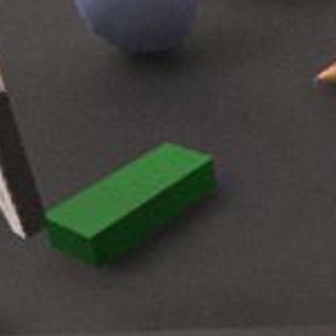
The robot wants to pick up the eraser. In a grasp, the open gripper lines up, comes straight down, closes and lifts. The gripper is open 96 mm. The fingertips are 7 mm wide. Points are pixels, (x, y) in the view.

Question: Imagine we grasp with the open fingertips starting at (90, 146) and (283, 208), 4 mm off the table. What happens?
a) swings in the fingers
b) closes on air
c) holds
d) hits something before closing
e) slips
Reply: c
